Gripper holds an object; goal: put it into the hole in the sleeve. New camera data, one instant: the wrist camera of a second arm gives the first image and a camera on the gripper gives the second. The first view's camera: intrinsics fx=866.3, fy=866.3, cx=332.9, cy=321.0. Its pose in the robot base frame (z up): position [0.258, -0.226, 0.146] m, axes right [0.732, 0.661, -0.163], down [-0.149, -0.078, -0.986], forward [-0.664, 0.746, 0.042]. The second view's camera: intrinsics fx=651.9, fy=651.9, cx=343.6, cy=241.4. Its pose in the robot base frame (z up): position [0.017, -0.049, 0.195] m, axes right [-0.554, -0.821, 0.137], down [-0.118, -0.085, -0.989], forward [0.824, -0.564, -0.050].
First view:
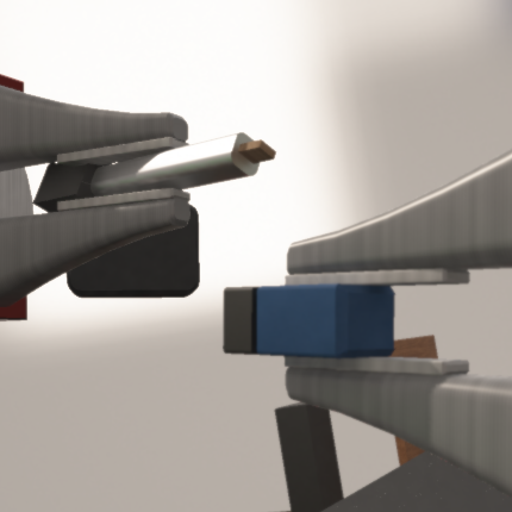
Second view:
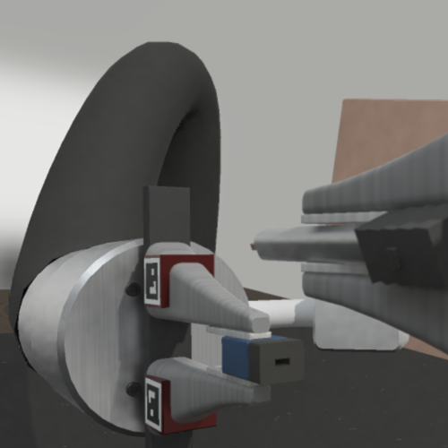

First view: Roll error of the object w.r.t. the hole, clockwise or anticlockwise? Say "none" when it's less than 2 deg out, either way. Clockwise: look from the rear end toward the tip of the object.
anticlockwise

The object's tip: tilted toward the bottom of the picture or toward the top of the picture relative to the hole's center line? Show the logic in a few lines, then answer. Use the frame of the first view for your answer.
Tip at (268, 149)
50 mm back along its center line: (98, 187)
If it were straight, that would be at (102, 179)
The difference has a component of 8.0 px toward the bottom of the picture
At about 4.82 px/mm, that's 8.0 / 4.82 = 1.7 mm
Its rear end leans asin(1.7 / 50) = 2° that way, so its tip points toward the top of the picture
Answer: up

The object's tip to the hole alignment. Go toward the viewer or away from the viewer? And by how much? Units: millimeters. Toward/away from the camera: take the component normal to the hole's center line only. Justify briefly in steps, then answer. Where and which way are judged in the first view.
Tip at (268, 149), hole at (253, 320)
Gap along the axis ≈ 7.7 mm
Pushed straight in, it lands at (300, 143)
Its miss has a component of 63.9 px away from the viewer
Scale that way ≈ 4.35 px/mm
Offset = 63.9 / 4.35 = 14.7 mm
Answer: 14.7 mm toward

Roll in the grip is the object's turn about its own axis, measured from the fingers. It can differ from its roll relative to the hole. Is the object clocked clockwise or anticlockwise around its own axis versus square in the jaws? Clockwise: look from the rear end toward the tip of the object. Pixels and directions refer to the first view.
anticlockwise

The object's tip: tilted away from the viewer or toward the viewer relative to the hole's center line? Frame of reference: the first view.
away

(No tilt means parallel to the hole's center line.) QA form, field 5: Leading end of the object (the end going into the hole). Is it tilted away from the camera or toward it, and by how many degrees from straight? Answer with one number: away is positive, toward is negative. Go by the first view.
2°
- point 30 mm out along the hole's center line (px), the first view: (139, 319)
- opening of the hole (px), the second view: (282, 362)
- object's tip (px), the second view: (257, 243)
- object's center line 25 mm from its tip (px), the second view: (316, 244)
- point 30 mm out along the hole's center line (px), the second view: (351, 378)
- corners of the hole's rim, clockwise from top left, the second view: (274, 359), (289, 357), (290, 364), (275, 366)
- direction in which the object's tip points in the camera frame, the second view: [-0.59, 0.00, 0.81]
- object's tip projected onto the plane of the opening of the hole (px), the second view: (243, 244)
